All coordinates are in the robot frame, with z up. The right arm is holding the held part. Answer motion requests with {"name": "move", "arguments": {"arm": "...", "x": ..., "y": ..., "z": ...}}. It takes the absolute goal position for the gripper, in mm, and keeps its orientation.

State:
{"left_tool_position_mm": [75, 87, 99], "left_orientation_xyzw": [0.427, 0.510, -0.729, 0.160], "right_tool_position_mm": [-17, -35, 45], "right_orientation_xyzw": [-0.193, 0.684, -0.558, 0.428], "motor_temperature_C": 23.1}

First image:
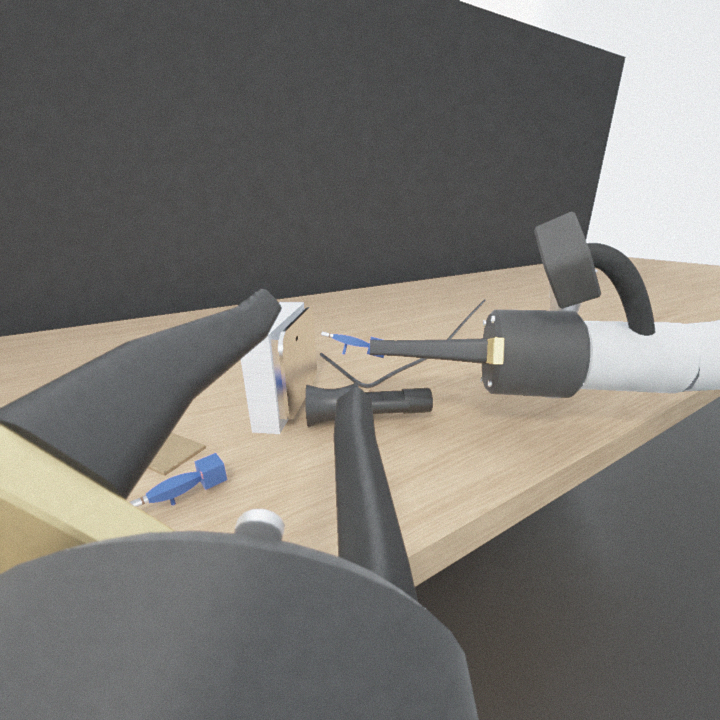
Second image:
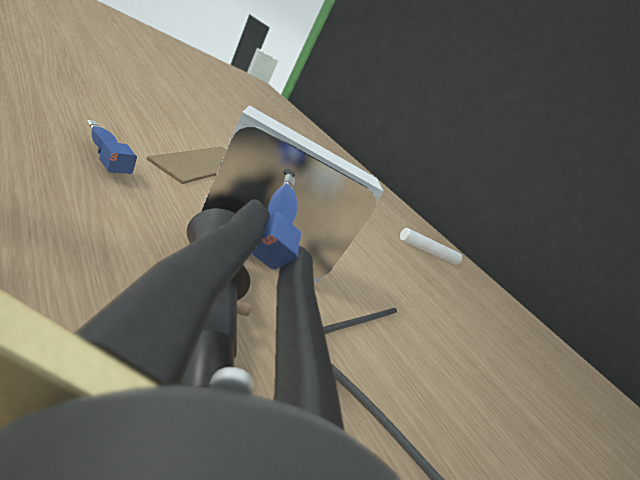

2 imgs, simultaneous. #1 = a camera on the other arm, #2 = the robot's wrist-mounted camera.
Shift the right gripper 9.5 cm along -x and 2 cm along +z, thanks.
{"name": "move", "arguments": {"arm": "right", "x": -112, "y": -35, "z": 65}}
